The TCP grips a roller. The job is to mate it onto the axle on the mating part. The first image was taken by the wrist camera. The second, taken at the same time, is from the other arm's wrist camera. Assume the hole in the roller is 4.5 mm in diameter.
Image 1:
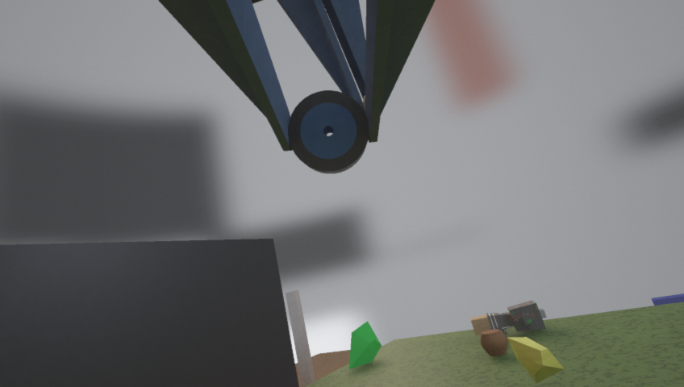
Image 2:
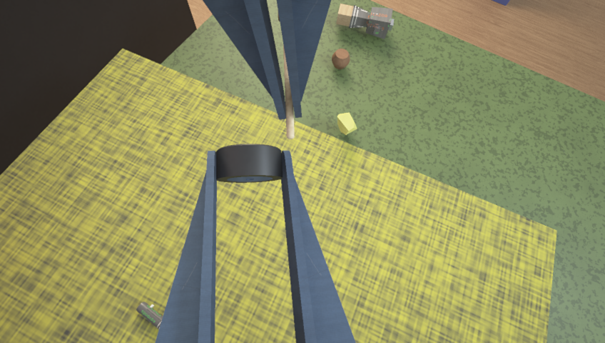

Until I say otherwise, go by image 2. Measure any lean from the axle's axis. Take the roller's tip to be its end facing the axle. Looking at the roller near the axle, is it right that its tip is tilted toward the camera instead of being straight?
No

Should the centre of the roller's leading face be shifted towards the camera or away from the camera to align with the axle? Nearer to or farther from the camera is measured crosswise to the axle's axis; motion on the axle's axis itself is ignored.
Towards

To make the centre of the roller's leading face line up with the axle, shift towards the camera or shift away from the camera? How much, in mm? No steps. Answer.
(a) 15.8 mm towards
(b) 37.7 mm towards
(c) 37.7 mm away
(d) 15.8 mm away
a

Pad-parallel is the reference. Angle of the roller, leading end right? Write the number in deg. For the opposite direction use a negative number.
0

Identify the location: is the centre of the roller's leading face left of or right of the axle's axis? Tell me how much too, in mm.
Left, 22.3 mm
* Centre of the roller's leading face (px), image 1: [330, 137]
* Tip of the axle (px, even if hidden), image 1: [367, 97]
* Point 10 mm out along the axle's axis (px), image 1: [369, 92]
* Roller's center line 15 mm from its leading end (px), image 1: [328, 131]
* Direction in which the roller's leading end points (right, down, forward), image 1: [0.02, 0.01, 1.00]
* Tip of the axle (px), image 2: [290, 138]
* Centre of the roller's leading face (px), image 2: [249, 150]
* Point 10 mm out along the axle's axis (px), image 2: [291, 157]
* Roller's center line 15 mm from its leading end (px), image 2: [250, 177]
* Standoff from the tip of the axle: 3.2 mm
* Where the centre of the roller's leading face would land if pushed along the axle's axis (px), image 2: [249, 145]
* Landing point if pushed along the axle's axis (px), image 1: [330, 138]

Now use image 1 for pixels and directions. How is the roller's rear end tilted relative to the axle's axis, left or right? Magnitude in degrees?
0°
